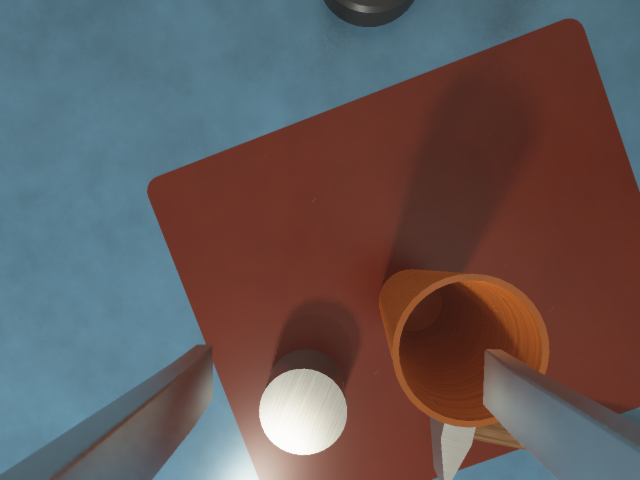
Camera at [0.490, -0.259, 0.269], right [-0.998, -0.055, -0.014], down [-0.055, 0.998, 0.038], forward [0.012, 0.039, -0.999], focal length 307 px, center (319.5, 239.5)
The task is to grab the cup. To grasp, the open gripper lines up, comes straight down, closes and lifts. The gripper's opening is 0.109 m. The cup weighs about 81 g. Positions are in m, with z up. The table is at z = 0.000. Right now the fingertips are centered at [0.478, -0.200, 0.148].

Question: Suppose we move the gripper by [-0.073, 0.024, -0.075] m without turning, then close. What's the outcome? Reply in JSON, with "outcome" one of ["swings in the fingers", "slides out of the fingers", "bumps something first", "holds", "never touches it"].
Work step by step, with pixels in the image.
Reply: Open fingertips: [364, 361] and [533, 364]
Their height above the table: 0.073 m
Way in: clear.
The fingers overlap it by 0.037 m from their tips.
Width at the pads: 0.071 m
Once gripped, the pads press on it about 20° from head-on.
Weight: about 81 g
Center of mass: [432, 319], 0.025 m horizontally from the middle of where it's gripped
The pads can hold that.
Answer: {"outcome": "holds"}
